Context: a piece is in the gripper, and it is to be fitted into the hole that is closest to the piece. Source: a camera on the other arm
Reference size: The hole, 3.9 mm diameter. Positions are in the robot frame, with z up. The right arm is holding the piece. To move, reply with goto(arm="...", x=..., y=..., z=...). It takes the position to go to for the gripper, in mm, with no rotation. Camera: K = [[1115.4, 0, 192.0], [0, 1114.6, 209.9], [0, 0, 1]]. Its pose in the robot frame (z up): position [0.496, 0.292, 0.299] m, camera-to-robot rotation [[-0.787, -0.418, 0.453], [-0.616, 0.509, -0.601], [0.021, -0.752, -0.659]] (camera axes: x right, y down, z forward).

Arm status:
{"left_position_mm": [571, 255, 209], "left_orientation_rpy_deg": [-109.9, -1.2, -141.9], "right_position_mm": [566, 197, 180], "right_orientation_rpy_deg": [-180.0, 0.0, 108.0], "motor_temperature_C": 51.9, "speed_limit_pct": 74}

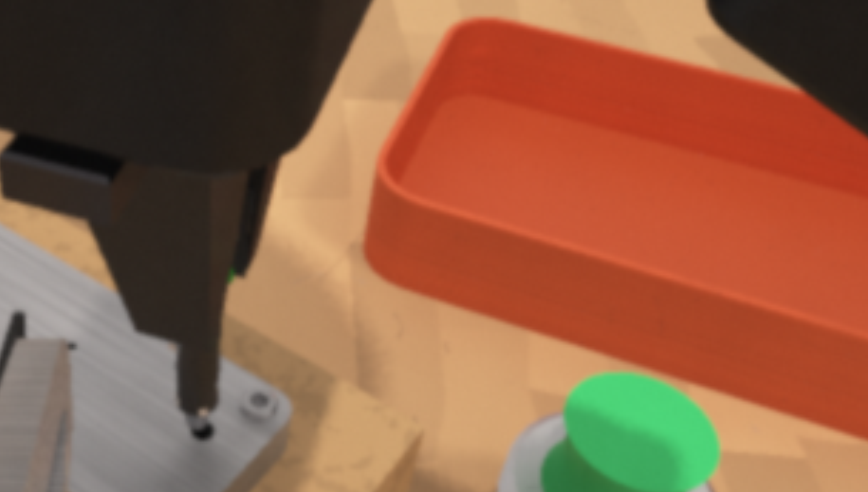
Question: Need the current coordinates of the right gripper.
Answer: [566, 197, 180]

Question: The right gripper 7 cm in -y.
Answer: goto(arm="right", x=566, y=127, z=180)
